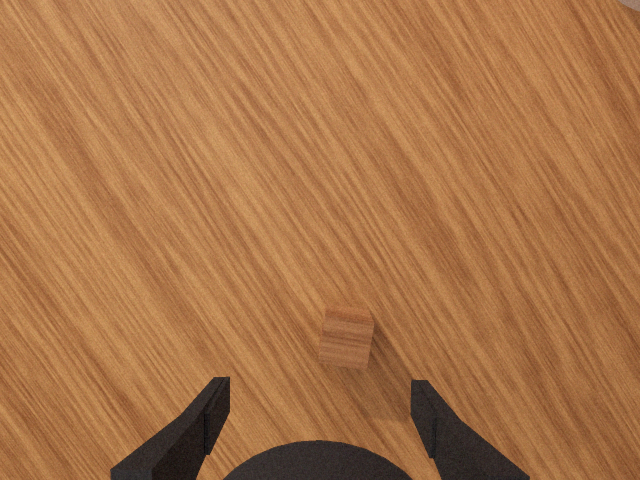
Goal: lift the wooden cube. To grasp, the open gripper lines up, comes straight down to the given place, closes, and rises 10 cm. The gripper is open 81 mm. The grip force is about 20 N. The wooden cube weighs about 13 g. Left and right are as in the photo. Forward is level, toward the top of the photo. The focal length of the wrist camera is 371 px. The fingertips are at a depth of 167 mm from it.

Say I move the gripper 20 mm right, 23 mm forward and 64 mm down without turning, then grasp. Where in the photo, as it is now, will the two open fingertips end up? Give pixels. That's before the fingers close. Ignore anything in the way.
(288, 306) and (419, 308)

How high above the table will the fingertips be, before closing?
8 mm

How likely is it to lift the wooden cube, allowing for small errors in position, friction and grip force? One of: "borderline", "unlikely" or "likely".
borderline

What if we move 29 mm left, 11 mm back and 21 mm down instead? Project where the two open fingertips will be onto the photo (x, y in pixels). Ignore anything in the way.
(184, 395) and (343, 397)

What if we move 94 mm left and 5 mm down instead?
(31, 387) and (205, 390)

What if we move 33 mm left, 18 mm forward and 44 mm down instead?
(191, 325) and (334, 327)

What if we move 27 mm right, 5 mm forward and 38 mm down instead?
(296, 351) and (443, 353)
